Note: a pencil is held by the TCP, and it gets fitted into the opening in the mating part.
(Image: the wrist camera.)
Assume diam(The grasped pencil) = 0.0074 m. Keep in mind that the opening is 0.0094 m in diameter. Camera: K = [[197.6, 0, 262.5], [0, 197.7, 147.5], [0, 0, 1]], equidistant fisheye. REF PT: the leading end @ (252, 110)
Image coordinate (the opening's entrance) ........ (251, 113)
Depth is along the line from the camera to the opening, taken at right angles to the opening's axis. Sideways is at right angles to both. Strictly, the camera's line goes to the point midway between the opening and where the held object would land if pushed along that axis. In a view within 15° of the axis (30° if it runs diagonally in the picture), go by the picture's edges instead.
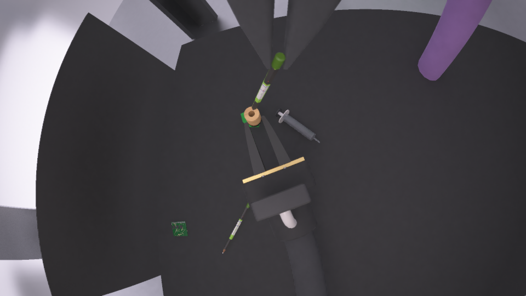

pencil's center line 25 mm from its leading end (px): (255, 105)
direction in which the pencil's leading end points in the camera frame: [-0.18, 0.07, 0.98]
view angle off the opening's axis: 22°
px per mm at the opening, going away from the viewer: 0.6
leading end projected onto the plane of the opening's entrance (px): (254, 114)
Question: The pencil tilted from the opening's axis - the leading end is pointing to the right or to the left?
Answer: left
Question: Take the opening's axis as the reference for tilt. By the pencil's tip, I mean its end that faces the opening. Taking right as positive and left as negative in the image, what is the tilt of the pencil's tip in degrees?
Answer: -12°
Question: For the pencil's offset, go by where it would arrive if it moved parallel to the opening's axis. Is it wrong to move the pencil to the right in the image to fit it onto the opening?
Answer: Yes
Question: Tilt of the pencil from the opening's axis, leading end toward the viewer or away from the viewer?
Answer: away
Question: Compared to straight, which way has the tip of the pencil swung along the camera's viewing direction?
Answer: Away from the camera
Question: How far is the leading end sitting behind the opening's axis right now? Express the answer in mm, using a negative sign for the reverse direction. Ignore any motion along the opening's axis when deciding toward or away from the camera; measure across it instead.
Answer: -3.2
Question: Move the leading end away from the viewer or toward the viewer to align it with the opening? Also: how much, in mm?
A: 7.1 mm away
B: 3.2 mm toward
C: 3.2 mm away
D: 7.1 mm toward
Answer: C
